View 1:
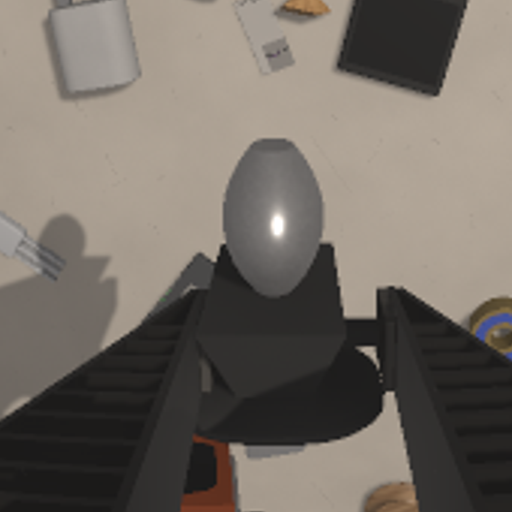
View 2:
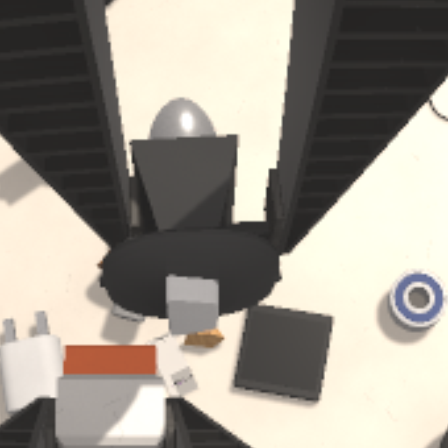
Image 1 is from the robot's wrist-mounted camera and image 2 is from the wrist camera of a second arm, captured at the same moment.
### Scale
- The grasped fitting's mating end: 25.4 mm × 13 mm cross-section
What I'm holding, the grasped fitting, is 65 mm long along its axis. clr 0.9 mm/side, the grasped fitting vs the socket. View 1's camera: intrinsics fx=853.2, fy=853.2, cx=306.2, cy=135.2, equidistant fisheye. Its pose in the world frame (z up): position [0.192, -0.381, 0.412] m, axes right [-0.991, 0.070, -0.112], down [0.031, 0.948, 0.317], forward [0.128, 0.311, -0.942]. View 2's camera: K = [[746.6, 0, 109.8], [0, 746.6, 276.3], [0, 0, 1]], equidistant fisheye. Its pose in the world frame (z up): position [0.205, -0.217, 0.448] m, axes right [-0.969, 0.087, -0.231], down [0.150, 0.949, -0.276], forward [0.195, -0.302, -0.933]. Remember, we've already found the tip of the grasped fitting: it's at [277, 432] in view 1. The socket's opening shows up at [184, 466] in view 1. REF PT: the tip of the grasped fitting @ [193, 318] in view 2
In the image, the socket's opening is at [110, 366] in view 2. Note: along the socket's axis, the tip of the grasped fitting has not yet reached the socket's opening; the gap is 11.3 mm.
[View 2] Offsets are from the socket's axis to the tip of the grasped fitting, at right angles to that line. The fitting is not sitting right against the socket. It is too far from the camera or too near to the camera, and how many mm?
Too near to the camera, by 4 mm.
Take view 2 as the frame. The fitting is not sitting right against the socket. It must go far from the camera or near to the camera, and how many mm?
Far from the camera, by 4 mm.
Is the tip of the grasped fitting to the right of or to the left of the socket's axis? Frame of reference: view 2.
Right
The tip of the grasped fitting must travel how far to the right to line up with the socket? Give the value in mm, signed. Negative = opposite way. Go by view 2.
-22
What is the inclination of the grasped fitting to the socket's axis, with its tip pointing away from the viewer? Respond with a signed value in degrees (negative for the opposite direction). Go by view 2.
-1
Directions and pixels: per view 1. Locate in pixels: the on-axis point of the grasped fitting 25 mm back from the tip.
[275, 330]
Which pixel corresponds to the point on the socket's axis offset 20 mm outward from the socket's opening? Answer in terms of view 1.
[179, 391]
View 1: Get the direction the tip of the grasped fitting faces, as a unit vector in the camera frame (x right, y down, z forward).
[0.01, 0.99, 0.17]
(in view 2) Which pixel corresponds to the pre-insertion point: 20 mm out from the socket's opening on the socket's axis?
[110, 295]
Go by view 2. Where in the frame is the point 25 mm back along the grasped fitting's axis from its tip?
[188, 232]
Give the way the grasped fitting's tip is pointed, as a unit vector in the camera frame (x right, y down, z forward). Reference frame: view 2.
[0.01, 0.90, -0.44]
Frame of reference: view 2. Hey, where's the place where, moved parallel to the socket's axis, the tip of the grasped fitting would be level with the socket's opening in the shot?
[195, 360]
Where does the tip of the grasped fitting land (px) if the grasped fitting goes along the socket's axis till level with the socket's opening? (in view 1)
[278, 474]
